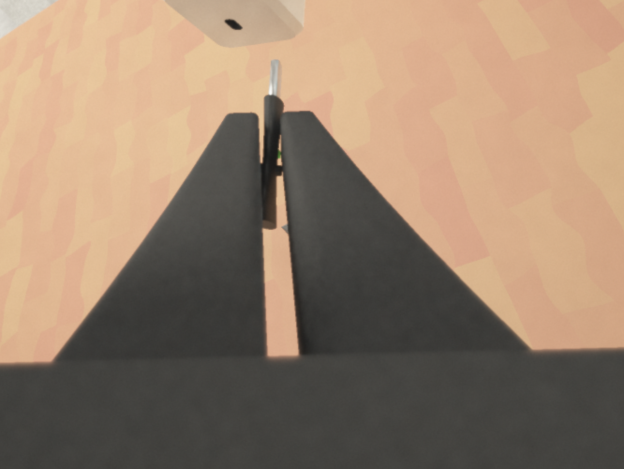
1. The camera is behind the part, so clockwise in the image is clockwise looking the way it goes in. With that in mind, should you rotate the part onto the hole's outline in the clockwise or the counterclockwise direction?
Rotate it in the counterclockwise direction.

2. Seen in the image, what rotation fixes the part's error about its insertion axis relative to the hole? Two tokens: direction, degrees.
anticlockwise 16.5

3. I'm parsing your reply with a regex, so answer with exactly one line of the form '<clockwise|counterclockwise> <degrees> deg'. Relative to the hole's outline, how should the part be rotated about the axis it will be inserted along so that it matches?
counterclockwise 16.5 deg

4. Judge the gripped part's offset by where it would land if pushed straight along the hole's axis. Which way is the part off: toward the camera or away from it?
Toward the camera, 2.0 mm.

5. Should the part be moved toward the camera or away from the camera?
away from the camera

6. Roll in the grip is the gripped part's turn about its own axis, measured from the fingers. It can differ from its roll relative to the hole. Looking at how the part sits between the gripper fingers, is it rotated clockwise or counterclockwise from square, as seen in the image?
Counterclockwise

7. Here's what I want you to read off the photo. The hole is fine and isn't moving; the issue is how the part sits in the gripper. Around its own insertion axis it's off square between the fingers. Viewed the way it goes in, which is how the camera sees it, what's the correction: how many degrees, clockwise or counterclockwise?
10.3 degrees clockwise

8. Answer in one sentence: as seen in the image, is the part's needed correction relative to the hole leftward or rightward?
Its needed correction is leftward.

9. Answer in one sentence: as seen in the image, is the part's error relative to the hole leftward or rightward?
Its error is rightward.

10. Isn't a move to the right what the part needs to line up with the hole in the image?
No
